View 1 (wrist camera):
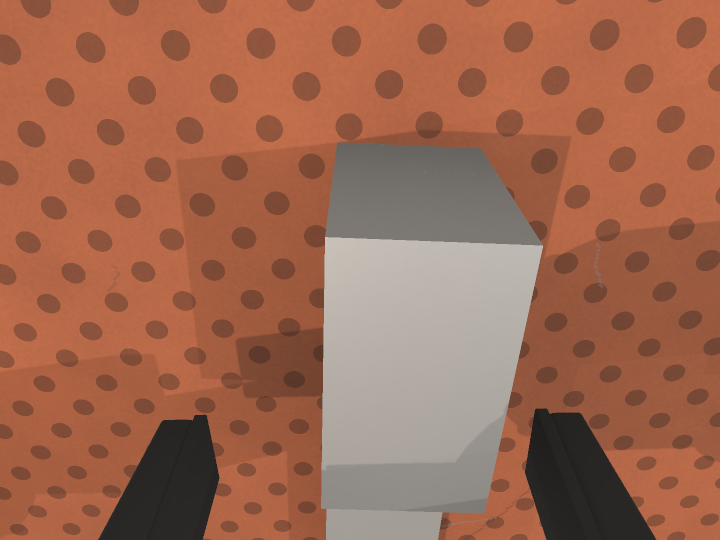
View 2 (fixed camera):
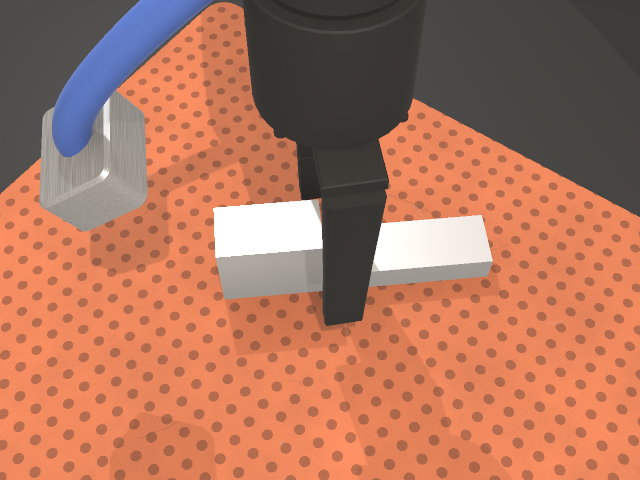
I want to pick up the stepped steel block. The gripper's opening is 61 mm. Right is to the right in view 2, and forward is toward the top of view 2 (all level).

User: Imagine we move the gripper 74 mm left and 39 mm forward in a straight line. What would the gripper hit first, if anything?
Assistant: The stepped steel block
